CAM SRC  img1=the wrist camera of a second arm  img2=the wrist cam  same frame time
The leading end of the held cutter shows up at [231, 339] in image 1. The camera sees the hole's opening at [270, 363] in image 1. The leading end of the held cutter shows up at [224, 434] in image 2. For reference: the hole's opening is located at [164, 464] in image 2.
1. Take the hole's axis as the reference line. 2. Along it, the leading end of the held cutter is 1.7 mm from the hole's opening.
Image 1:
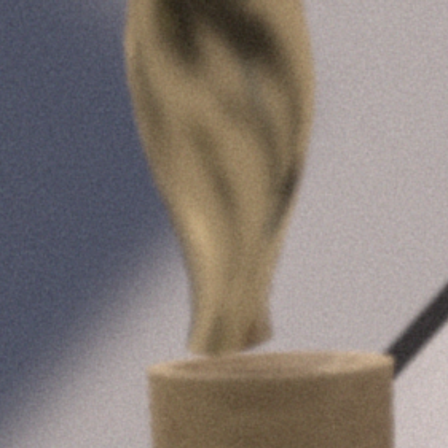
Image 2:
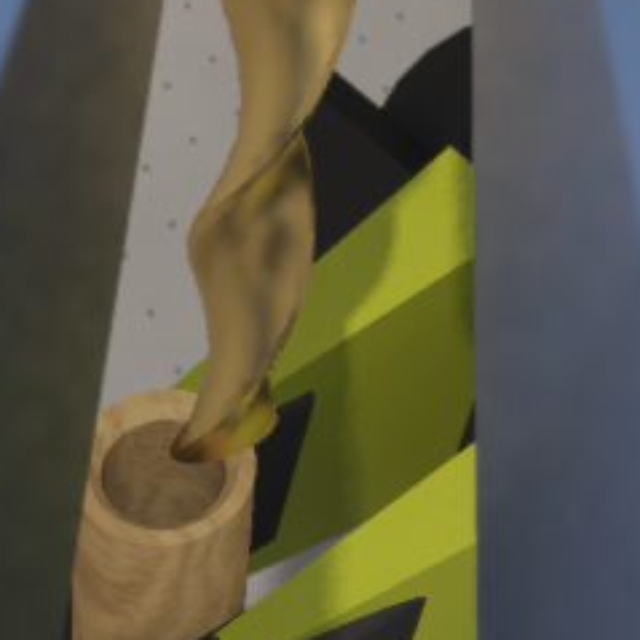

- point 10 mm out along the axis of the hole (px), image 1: [262, 178]
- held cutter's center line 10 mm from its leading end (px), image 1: [224, 137]
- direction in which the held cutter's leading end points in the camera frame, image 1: [0.01, 0.97, 0.25]
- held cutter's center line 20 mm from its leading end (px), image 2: [253, 229]
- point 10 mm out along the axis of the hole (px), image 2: [167, 373]
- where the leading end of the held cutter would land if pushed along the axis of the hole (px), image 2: [223, 449]
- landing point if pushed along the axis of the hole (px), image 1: [232, 372]

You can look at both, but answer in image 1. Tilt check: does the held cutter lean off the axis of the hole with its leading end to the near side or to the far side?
far side

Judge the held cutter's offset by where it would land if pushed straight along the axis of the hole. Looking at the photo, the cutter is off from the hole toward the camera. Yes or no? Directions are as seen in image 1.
Yes

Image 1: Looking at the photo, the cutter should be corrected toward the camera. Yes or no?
No

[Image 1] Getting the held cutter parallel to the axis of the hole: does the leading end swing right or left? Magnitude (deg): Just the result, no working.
1° right

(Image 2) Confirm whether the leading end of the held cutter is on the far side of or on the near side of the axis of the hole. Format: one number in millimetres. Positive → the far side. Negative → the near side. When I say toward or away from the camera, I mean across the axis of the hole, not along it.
1

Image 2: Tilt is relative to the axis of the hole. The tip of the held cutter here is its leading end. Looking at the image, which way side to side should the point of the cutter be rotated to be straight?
Right

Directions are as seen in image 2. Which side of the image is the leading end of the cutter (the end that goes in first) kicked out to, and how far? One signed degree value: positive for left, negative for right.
3°
